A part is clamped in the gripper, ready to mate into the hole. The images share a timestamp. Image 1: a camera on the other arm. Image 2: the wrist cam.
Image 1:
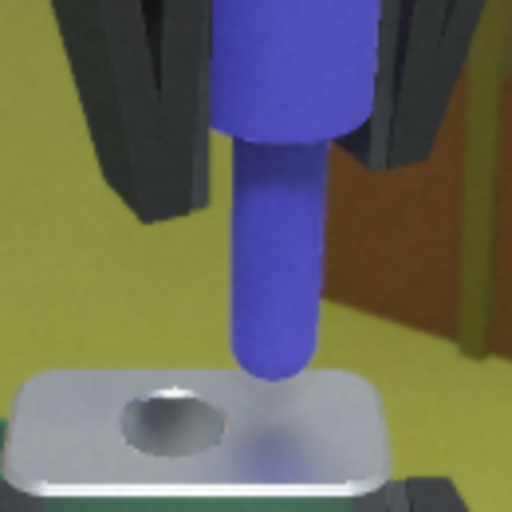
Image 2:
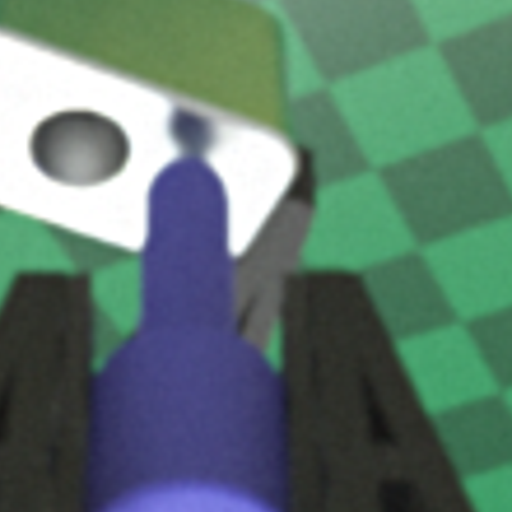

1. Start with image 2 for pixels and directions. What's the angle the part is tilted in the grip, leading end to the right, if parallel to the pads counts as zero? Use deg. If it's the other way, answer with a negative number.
0
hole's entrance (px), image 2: (79, 149)
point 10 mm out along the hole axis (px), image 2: (73, 217)
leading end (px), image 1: (272, 372)
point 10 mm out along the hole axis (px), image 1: (172, 335)
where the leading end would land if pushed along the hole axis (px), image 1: (271, 397)
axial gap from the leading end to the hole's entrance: 3.0 mm
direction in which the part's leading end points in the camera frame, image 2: [0.00, -0.60, 0.80]
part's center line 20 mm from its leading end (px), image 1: (278, 189)
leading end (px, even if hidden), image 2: (186, 172)
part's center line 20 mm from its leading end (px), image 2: (187, 321)
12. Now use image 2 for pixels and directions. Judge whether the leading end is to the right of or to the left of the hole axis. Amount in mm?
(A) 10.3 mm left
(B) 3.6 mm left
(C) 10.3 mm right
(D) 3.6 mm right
C
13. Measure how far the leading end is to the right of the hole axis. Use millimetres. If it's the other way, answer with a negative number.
10.3
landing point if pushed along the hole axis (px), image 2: (186, 152)
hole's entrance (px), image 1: (173, 422)
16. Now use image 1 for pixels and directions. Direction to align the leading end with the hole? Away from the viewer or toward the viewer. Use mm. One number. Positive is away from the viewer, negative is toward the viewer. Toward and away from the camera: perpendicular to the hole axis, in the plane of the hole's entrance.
-4.2
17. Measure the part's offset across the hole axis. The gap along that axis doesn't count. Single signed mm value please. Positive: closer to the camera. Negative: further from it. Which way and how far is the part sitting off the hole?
-4.2
